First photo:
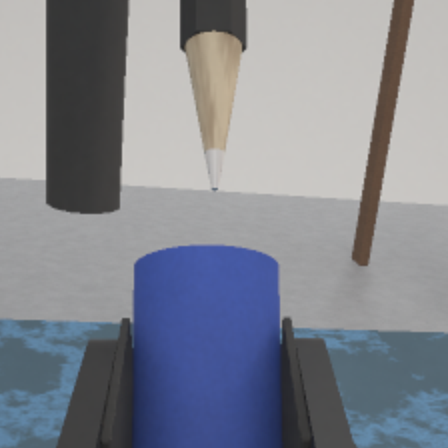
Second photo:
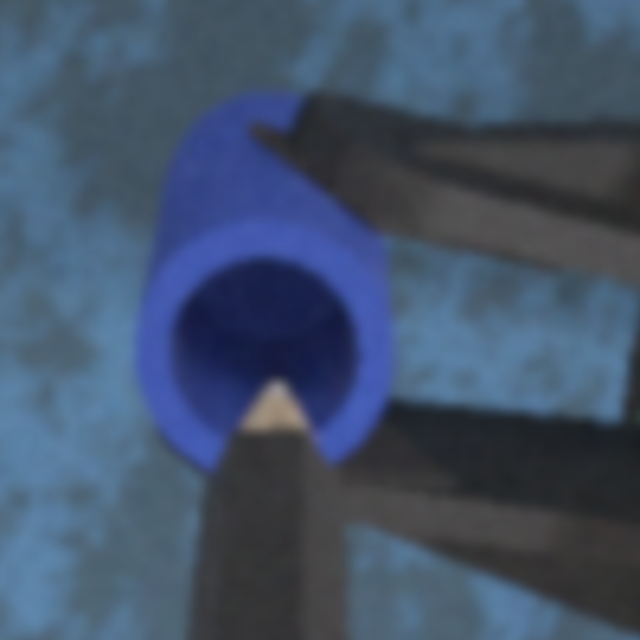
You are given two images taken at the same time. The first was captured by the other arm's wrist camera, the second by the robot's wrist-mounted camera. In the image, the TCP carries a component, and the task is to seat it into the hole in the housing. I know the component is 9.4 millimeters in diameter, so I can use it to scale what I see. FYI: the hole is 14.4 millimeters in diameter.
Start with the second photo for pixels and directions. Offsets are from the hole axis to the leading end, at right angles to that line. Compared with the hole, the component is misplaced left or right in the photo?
Right
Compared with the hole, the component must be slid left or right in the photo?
Left
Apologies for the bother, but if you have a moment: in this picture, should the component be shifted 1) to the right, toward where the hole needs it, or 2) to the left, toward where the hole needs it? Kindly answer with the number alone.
2
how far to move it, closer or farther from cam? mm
farther, 0.9 mm
